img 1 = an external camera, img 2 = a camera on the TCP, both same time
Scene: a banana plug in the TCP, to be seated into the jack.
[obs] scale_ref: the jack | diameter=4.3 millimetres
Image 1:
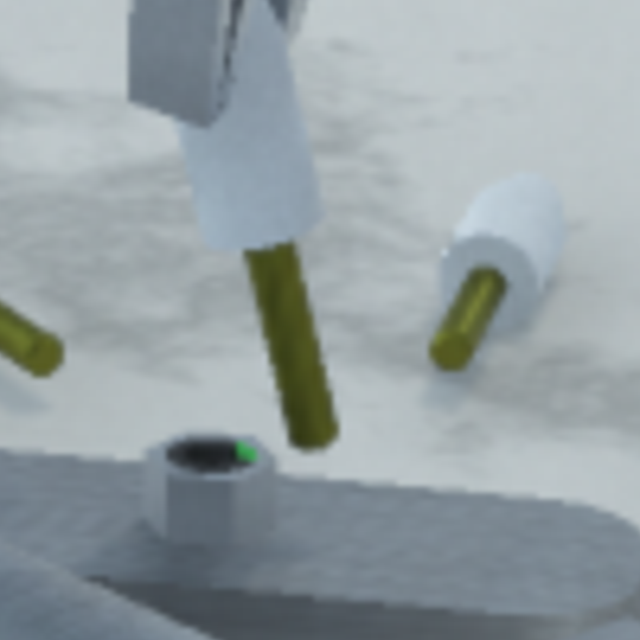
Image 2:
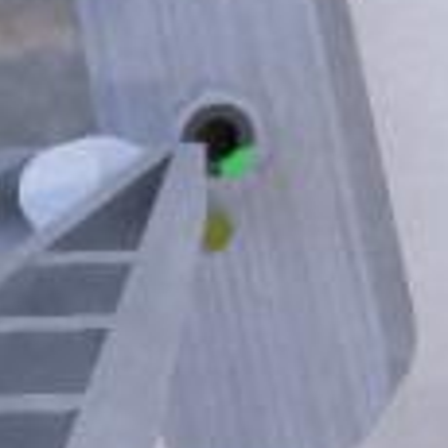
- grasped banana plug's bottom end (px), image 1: (316, 445)
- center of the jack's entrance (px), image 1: (211, 455)
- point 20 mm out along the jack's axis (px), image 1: (217, 209)
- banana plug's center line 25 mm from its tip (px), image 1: (243, 139)
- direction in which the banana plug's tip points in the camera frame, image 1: [0.22, 0.91, 0.36]
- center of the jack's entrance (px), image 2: (217, 140)
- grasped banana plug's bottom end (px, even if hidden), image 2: (214, 232)
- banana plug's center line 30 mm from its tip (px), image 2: (102, 198)
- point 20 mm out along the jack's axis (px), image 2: (164, 163)
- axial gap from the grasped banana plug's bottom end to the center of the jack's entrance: 2.2 mm
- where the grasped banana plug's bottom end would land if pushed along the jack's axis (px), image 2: (219, 229)
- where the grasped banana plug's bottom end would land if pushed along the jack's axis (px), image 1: (315, 472)
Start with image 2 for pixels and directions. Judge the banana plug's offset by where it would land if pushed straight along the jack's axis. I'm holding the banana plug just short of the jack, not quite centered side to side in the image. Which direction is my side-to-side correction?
Leftward.
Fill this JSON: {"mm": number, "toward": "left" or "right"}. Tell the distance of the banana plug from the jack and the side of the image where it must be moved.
{"mm": 0.7, "toward": "left"}
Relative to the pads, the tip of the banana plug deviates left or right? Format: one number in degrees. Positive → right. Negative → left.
-2
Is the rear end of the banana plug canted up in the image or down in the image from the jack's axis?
up
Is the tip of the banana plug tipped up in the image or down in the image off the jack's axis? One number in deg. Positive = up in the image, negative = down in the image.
-13
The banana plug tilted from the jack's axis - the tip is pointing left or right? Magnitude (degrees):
right, 5°
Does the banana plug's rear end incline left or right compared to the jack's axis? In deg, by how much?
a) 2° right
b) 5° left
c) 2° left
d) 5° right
b
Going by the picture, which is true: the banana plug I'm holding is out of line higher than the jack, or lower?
lower
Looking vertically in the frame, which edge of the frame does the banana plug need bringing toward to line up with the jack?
The top edge
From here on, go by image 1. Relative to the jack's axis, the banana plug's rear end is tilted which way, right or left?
left
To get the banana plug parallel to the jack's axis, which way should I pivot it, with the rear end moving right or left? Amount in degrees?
right, 14°
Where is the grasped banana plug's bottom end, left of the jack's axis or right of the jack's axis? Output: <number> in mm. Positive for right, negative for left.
7.9
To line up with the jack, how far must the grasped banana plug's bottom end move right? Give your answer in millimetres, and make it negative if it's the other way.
-7.9
